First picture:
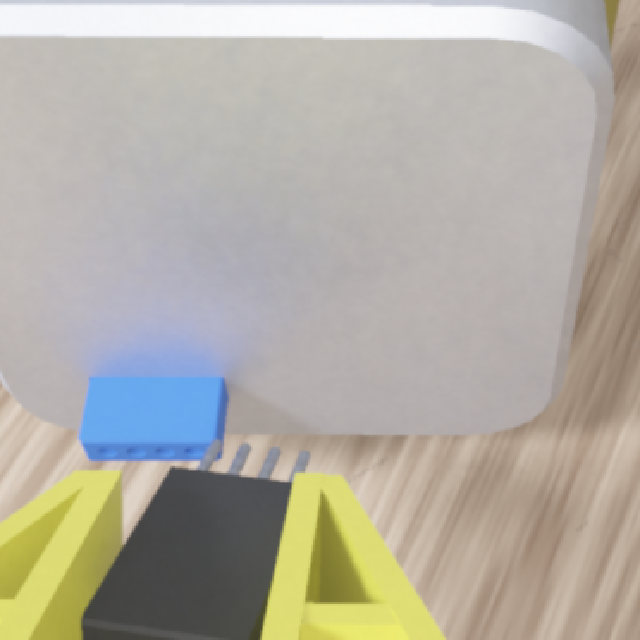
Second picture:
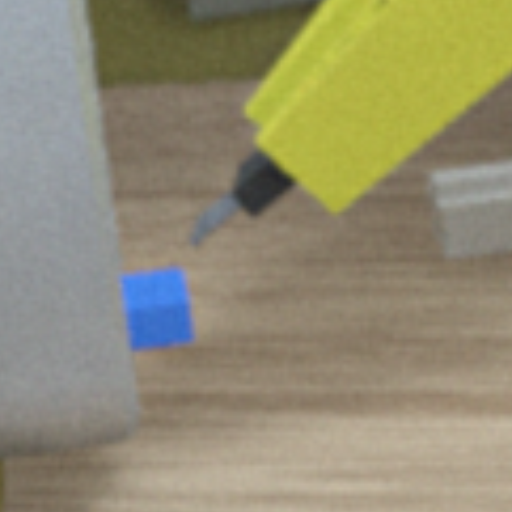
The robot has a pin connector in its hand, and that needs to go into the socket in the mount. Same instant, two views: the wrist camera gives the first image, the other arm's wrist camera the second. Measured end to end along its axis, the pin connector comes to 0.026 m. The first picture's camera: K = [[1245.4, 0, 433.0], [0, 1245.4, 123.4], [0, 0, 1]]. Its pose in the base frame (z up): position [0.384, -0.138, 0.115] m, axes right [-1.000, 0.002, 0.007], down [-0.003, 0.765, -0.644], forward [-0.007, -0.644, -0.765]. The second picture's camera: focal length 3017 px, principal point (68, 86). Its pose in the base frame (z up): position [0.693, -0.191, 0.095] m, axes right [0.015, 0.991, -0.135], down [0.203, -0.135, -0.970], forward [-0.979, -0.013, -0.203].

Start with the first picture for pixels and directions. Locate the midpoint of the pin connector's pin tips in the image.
(260, 450)
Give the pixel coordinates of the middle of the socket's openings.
(150, 452)
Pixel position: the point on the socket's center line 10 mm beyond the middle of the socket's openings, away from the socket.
(133, 565)
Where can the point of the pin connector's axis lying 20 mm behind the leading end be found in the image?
(188, 600)
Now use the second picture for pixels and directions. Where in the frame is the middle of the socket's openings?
(188, 304)
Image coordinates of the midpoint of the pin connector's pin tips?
(195, 232)
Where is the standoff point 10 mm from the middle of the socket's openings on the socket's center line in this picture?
(289, 290)
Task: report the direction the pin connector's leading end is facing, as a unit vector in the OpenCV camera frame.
[-0.74, 0.63, 0.24]
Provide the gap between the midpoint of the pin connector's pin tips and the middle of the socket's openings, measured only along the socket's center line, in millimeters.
1.8 mm
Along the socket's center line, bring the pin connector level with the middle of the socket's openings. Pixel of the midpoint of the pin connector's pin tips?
(177, 235)
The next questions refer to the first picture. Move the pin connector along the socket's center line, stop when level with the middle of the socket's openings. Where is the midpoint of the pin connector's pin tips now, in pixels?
(262, 429)
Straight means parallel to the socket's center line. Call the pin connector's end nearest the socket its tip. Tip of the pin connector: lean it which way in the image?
Left
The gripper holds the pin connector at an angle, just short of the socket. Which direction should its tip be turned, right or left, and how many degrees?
Left, 13 degrees
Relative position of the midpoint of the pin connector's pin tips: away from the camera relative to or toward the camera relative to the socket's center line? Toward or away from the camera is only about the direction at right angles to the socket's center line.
toward
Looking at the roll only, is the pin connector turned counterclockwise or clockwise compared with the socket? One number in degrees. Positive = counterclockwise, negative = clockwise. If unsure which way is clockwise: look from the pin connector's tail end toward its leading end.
-2
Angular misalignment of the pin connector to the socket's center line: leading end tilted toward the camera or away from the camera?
away
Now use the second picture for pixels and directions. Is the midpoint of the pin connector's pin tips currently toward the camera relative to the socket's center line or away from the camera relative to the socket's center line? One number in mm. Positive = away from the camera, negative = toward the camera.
8.8
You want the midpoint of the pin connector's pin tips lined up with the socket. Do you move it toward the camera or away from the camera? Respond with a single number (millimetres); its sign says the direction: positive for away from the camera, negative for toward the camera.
-8.8
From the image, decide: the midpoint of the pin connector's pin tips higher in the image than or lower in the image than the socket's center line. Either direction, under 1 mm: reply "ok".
higher
